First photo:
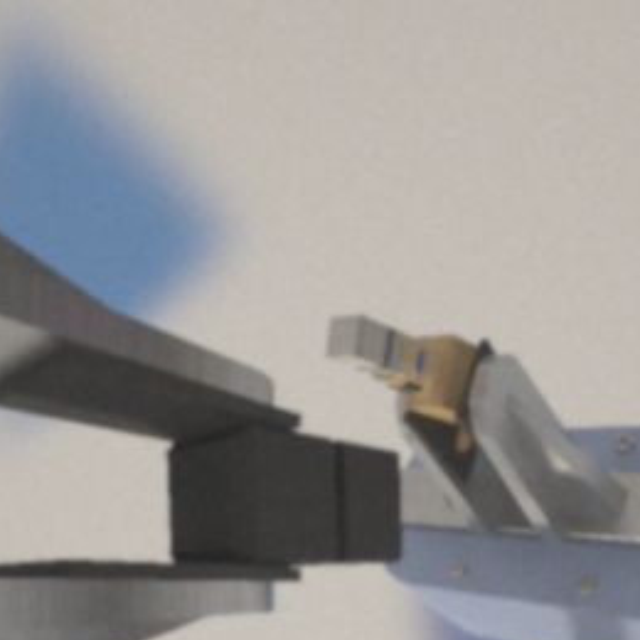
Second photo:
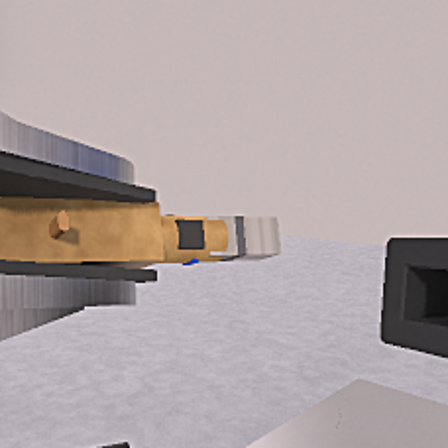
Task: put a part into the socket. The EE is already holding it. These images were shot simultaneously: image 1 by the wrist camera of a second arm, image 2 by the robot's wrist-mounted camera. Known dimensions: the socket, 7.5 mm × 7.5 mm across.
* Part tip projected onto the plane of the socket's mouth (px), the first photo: [317, 326]
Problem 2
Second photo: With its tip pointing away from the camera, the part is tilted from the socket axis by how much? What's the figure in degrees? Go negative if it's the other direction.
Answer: 2
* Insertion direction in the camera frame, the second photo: [0.92, -0.03, 0.39]
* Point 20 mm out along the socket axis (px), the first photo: [432, 516]
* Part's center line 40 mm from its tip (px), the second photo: [49, 239]
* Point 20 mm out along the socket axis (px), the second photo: [307, 299]
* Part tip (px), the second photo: [269, 239]
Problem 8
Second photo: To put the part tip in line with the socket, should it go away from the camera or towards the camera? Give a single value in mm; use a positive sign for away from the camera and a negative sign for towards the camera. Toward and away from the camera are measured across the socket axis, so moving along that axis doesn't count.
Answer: -28.7
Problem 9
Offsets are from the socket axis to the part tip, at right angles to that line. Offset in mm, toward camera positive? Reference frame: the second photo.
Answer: -28.7 mm
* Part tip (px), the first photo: [341, 336]
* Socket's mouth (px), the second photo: [426, 296]
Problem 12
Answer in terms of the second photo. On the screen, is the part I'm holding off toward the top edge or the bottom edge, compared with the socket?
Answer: top
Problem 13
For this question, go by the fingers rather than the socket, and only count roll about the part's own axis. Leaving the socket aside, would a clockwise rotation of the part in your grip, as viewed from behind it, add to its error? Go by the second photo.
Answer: No
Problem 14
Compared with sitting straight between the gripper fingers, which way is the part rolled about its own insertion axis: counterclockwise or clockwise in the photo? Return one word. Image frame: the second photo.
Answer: counterclockwise
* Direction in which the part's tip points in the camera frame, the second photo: [0.91, -0.05, 0.42]
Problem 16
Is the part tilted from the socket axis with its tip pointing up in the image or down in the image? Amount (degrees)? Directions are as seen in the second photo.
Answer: Up, 1°
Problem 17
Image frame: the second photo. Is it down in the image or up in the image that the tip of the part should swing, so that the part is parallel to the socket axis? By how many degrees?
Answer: Down, 1°
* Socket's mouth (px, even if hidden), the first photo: [359, 511]
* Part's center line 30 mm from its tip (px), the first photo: [444, 378]
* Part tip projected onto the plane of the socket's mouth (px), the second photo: [295, 240]
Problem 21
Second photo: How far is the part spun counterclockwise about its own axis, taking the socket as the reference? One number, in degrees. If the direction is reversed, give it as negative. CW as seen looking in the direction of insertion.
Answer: 12
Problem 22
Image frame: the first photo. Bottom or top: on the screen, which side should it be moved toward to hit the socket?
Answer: bottom
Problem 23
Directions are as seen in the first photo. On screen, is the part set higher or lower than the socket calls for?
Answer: higher
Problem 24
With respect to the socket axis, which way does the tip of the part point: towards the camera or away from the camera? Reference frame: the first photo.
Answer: Away
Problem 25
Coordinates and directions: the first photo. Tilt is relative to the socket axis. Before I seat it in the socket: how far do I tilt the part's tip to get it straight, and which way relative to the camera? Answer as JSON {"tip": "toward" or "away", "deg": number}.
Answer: {"tip": "toward", "deg": 2}
